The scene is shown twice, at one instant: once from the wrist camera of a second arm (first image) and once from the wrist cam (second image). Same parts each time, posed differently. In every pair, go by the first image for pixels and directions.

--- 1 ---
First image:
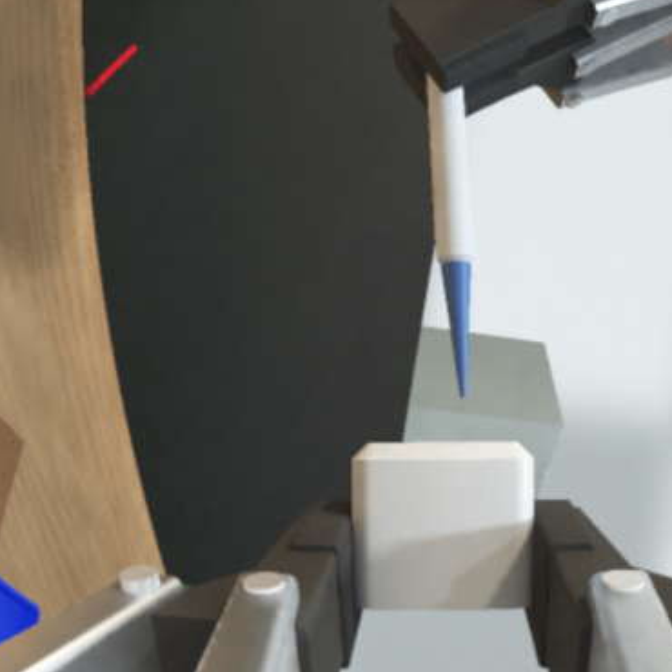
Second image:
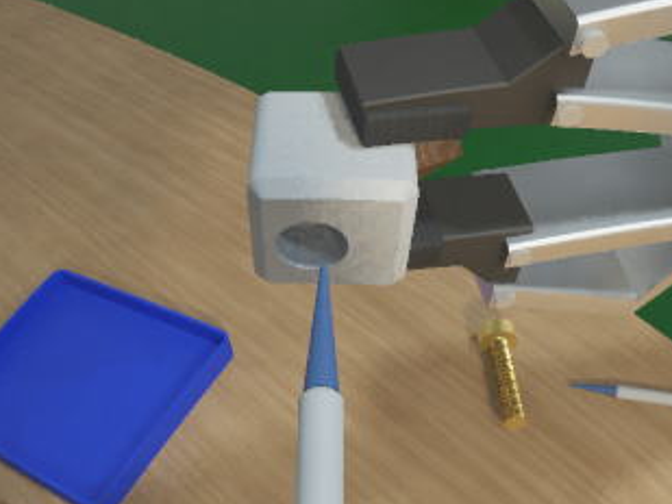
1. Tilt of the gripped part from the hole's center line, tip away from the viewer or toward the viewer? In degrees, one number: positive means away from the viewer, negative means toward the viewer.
0
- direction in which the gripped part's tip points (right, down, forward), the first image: [0.05, 1.00, -0.05]

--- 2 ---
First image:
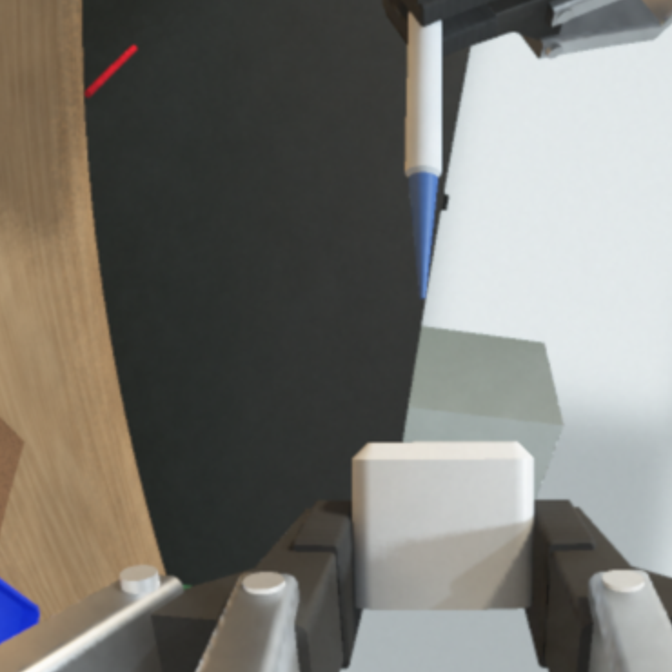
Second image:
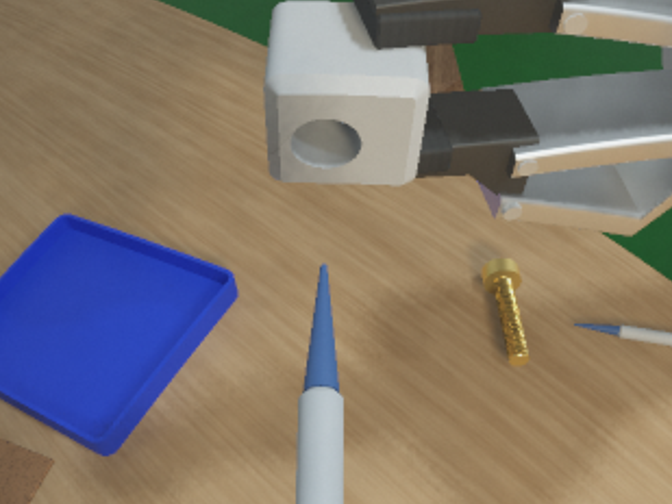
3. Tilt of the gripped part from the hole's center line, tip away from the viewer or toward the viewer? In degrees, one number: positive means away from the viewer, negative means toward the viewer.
0
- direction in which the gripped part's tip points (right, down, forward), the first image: [0.01, 1.00, -0.05]

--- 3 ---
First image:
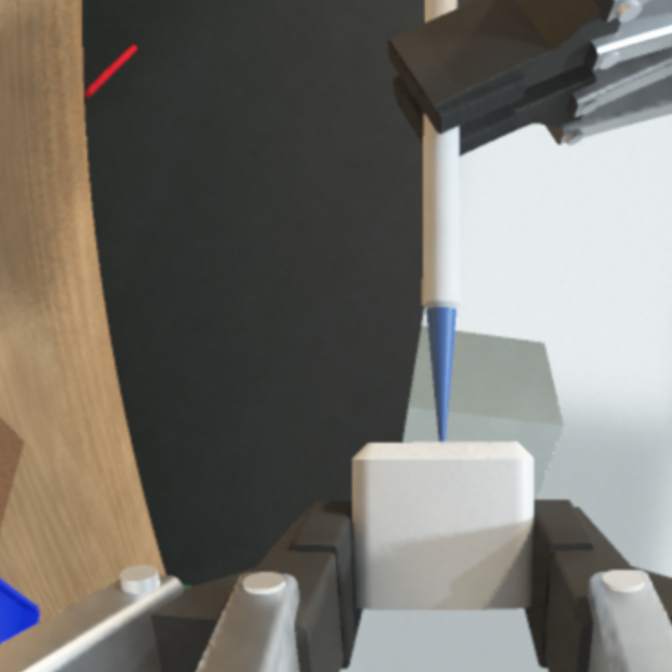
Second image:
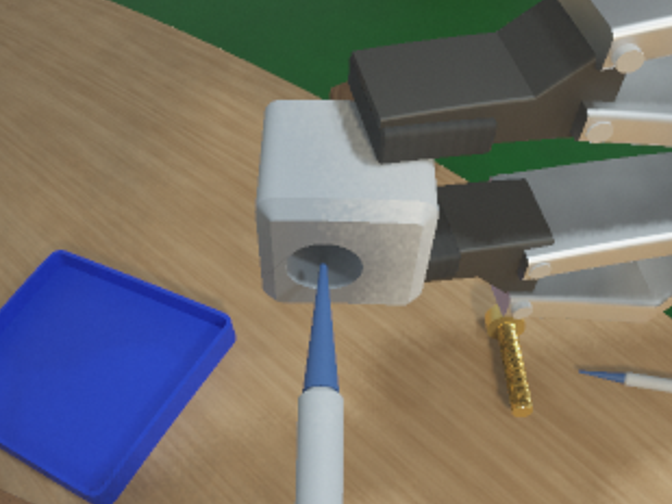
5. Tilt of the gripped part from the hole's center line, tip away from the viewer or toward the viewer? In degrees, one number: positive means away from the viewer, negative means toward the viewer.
0
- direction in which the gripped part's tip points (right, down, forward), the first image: [0.01, 1.00, -0.05]

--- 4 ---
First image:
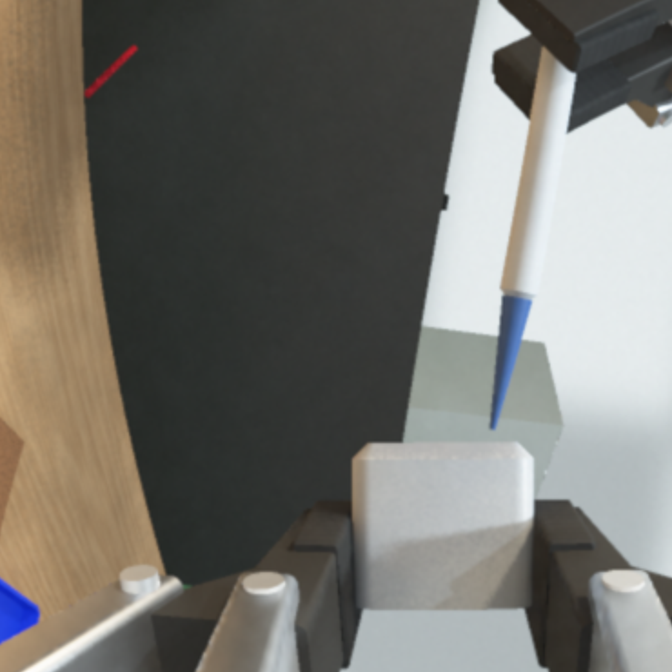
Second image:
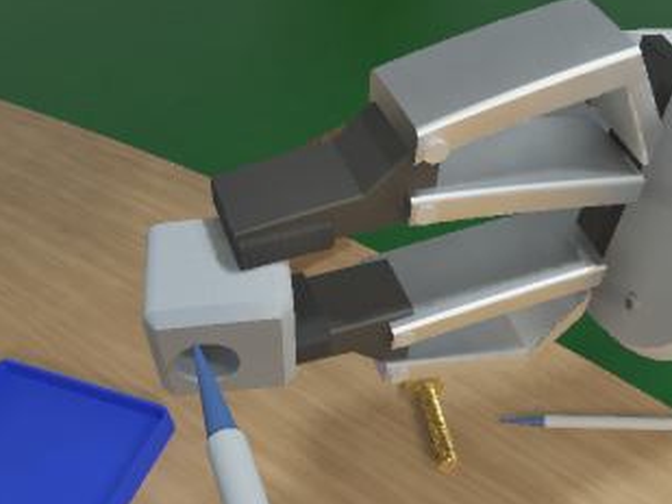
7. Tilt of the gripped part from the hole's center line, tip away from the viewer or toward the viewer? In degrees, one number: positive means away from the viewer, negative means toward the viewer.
12
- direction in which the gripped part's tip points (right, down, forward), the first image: [-0.18, 0.97, 0.16]
